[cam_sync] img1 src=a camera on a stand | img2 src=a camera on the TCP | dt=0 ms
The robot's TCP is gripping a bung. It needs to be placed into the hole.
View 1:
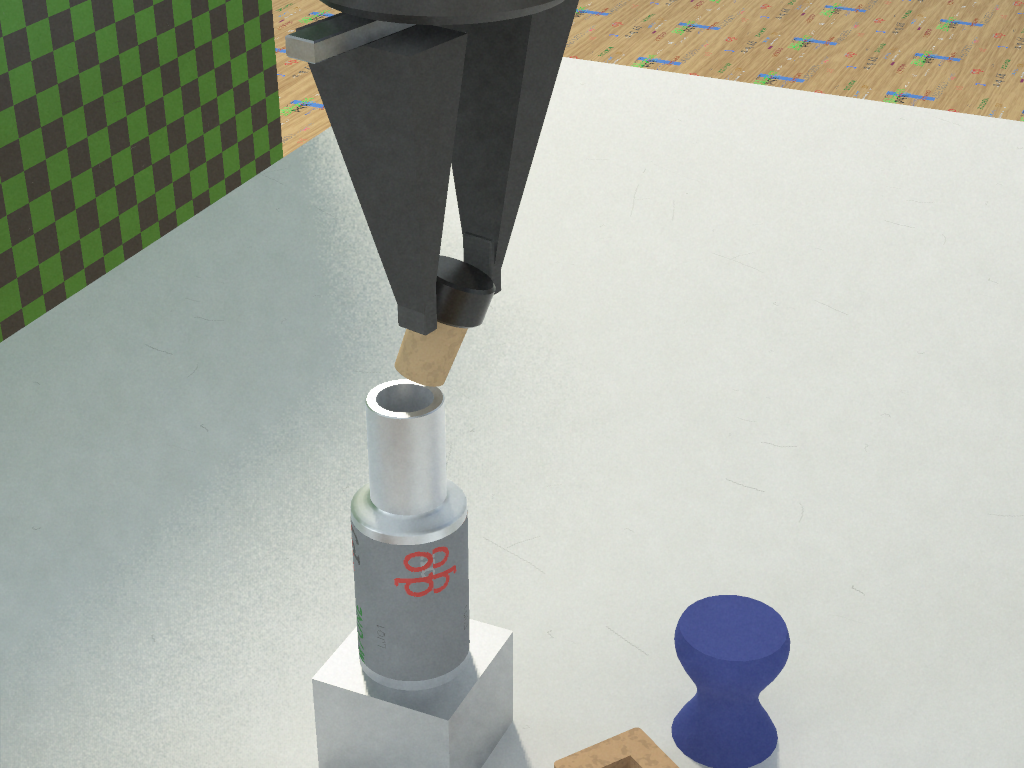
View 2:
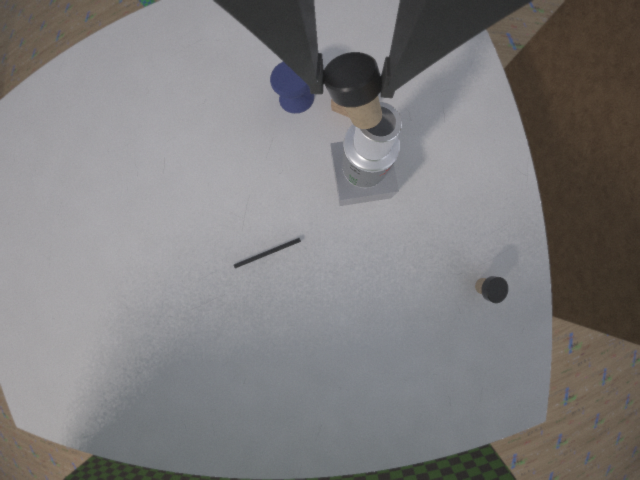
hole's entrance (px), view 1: [404, 397]
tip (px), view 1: [419, 373]
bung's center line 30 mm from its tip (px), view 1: [452, 288]
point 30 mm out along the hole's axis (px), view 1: [401, 312]
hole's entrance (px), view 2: [379, 120]
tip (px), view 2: [366, 116]
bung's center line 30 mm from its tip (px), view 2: [352, 77]
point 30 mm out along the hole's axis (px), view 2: [387, 96]
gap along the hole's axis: 5.4 mm
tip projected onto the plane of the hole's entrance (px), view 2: [365, 120]
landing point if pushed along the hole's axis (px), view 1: [420, 388]
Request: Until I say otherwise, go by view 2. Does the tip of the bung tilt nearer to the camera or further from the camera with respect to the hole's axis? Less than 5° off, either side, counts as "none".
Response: nearer
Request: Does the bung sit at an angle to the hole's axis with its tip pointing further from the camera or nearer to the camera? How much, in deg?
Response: nearer, 9°
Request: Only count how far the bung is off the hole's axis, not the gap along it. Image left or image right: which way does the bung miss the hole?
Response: Image left
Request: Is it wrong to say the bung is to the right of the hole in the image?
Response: Yes
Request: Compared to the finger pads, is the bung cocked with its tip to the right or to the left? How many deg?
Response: right, 17°
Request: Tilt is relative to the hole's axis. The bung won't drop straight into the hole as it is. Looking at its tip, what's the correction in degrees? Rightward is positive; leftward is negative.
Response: -20°
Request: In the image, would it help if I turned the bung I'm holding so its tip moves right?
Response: No
